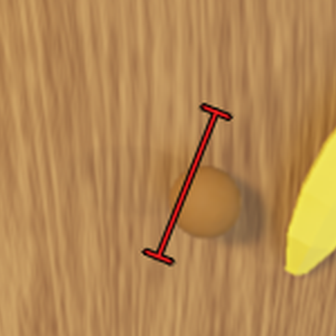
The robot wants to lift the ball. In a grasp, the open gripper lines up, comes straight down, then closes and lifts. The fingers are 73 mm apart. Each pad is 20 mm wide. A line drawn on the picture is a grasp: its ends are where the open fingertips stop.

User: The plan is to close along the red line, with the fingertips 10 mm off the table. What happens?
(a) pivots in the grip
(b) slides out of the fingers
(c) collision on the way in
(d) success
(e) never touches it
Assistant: d
